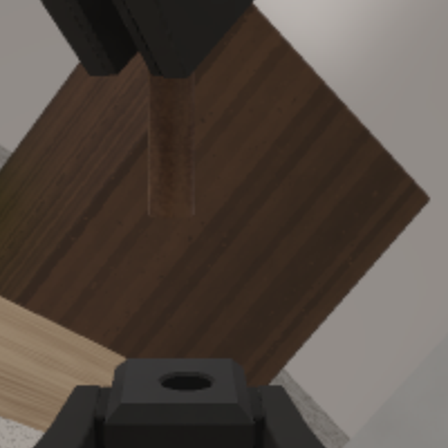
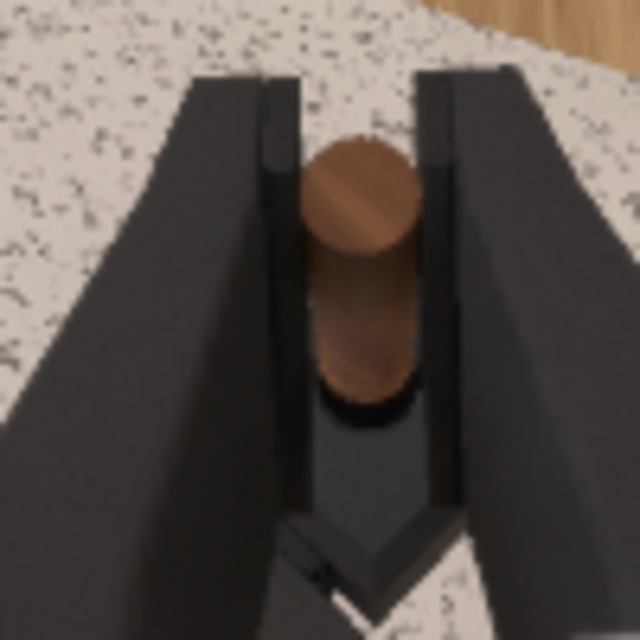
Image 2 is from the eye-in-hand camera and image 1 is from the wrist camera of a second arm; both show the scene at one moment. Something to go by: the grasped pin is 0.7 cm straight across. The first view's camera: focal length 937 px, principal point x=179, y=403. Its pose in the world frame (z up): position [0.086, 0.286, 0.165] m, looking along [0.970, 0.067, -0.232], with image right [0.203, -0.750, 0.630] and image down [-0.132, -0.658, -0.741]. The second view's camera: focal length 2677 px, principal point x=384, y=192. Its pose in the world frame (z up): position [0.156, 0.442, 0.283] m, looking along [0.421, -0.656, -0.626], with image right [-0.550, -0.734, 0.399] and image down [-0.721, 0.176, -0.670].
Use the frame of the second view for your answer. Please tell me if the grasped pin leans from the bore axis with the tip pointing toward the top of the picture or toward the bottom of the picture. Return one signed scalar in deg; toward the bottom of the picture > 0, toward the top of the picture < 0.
+1
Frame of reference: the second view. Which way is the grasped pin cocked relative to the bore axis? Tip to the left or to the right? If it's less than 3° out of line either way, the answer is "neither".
neither
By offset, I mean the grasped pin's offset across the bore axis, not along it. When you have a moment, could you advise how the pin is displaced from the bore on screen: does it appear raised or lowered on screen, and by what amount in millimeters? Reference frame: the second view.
Lowered, 4 mm
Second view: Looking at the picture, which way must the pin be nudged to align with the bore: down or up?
Up
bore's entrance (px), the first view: x=186, y=380
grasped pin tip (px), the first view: x=170, y=215
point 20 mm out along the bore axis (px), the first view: x=187, y=263
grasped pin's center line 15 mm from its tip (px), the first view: x=171, y=114
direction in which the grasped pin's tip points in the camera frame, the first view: [-0.01, 0.94, 0.35]
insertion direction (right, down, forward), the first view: [0.00, 0.93, 0.36]
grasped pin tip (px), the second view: x=365, y=355
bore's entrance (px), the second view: x=368, y=378
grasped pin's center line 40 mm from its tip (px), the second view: x=360, y=214
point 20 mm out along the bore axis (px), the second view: x=367, y=329
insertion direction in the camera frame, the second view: [0.00, 0.25, 0.97]
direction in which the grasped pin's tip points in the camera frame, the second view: [0.00, 0.27, 0.96]
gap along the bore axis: 28 mm
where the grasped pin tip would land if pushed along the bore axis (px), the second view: x=368, y=420
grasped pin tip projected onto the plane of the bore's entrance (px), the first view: x=171, y=385
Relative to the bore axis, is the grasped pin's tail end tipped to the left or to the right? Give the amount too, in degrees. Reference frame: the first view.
right, 1°
